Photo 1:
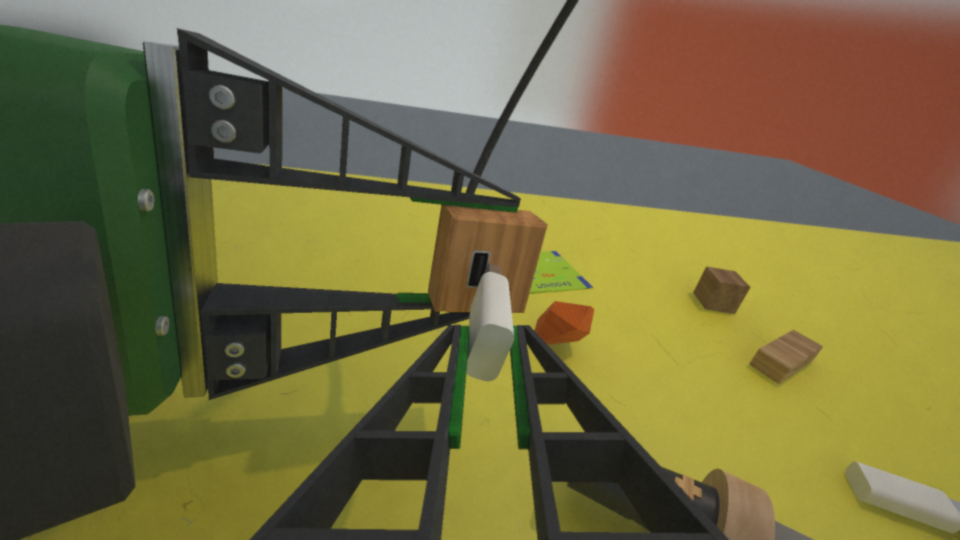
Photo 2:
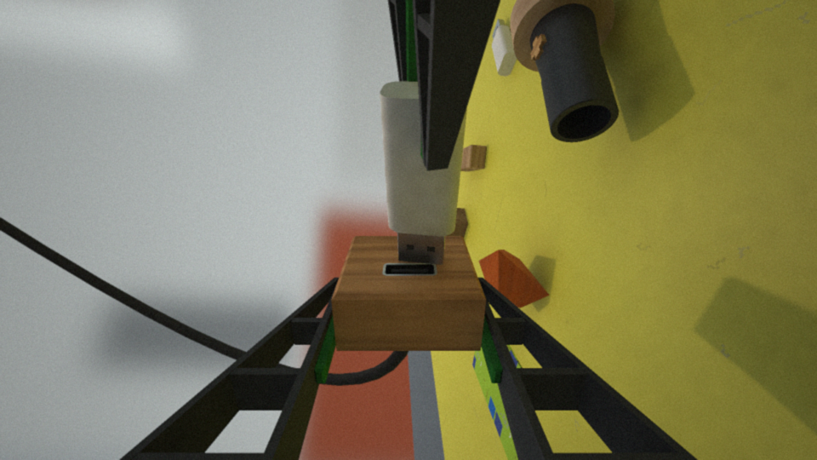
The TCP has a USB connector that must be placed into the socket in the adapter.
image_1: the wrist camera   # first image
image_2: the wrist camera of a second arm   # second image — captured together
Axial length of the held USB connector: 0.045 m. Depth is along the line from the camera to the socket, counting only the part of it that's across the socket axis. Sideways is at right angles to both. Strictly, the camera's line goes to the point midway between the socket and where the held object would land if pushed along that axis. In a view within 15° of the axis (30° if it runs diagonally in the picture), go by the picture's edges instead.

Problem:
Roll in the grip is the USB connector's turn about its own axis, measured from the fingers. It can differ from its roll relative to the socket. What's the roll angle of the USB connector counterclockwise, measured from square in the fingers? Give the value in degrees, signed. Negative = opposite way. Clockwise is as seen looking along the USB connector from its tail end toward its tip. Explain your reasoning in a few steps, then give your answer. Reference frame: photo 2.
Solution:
Across its tip, its midline runs from [399, 255] to [443, 259]
Square in the fingers, that would run from [399, 260] to [442, 254]
So it's rolled about 20° clockwise
Final answer: -20

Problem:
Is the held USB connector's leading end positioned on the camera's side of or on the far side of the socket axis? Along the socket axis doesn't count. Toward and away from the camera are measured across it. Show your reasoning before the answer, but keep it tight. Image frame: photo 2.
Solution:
Photo 2: tip at [421, 257], socket at [409, 269]
Photo 1: tip at [489, 280], socket at [478, 269]
Let g be the gap along the axis, d the offset away from photo 2's camera, and s the offset to the right in photo 2
s ≈ 3.0 mm
In photo 2 it looks 3.2 mm out along the axis: 0.87 g + 0.49 d - 0.01 s = 3.2
In photo 1 it looks 1.1 mm across the axis (right is positive): 0.74 d - 0.67 s = 1.1
Solving: g = 1.3 mm, d = 4.2 mm
Final answer: Far side

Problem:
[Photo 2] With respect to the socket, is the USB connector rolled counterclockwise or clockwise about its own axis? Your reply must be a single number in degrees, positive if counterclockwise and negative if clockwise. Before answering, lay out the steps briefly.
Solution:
Across its tip, its midline runs from [399, 255] to [443, 259]
Matched to the socket, that would run from [399, 257] to [443, 257]
So it's rolled about 8° clockwise
Final answer: -8

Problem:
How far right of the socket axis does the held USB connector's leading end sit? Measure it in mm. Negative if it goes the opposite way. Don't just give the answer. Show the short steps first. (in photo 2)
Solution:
Tip at [421, 257], socket at [409, 269]
Gap along the axis ≈ 1.2 mm
Pushed straight in, it lands at [421, 261]
Its miss has a component of 11.4 px right
Scale that way ≈ 3.75 px/mm
Offset = 11.4 / 3.75 = 3.0 mm
Final answer: 3.0

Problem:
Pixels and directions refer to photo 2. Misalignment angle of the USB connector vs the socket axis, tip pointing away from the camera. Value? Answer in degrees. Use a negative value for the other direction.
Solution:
18

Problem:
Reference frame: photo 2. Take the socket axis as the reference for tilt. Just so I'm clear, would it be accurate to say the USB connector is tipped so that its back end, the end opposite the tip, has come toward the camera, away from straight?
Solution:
Yes

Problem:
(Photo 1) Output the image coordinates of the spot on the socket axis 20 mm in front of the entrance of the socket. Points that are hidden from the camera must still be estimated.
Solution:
[497, 298]

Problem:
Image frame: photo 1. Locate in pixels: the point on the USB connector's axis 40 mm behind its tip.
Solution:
[489, 343]

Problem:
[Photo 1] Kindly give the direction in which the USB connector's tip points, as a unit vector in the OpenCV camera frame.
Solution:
[0.02, -0.38, 0.92]

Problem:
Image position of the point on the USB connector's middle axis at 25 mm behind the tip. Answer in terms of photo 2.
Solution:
[422, 179]

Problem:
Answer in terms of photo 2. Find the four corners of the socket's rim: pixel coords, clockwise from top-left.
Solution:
[386, 264], [433, 264], [434, 274], [384, 274]

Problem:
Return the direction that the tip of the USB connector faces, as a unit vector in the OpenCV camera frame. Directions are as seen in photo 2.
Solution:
[0.01, 0.75, 0.66]

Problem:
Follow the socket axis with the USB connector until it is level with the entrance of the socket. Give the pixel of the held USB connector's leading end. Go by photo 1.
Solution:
[487, 278]

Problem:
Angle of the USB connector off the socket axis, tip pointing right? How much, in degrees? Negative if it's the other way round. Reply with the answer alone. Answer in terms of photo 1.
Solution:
13

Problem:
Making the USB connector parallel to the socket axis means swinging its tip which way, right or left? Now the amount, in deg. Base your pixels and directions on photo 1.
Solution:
Left, 13 degrees

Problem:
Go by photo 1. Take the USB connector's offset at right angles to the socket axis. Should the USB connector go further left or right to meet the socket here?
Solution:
left

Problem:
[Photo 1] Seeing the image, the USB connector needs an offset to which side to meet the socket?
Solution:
The left
